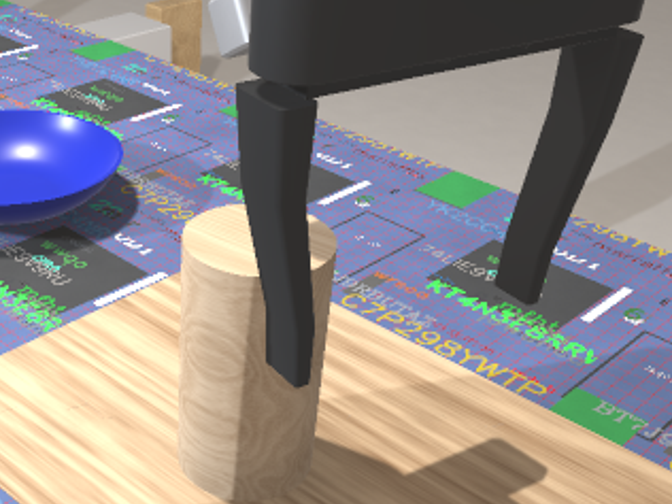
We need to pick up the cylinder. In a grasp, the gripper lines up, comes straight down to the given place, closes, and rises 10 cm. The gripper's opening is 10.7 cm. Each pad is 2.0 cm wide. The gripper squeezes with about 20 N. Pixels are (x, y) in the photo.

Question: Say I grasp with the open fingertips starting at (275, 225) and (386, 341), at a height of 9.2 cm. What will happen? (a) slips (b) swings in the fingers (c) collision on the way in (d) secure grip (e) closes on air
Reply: a
